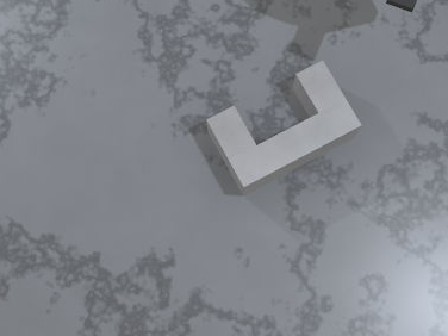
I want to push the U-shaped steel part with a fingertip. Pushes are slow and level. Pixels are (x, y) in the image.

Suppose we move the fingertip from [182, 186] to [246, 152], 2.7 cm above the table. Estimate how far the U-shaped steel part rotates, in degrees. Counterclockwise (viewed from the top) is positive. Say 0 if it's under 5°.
0
